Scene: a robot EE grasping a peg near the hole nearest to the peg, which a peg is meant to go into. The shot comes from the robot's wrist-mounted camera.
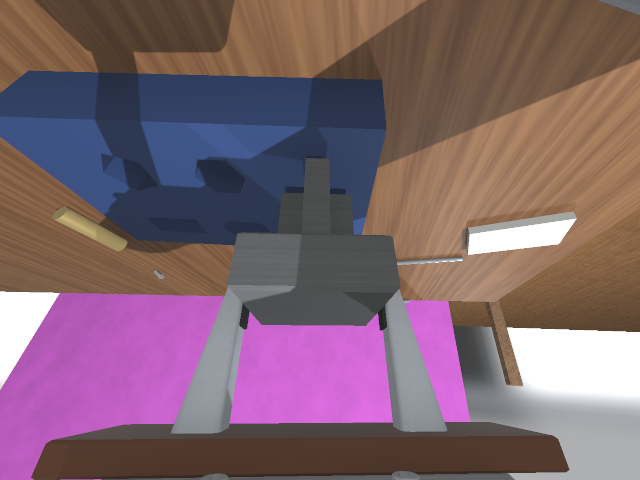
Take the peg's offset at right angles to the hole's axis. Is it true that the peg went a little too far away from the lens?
No

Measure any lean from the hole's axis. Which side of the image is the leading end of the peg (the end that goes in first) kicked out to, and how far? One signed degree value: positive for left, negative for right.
4°

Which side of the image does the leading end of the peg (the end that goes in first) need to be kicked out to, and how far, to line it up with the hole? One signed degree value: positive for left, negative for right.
-4°

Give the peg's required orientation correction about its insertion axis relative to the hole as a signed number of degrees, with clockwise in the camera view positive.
-3°

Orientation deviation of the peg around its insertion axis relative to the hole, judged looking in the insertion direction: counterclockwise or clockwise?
clockwise

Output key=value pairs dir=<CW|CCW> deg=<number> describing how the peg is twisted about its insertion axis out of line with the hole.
dir=CW deg=3

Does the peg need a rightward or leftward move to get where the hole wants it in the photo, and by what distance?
Leftward, 1 mm
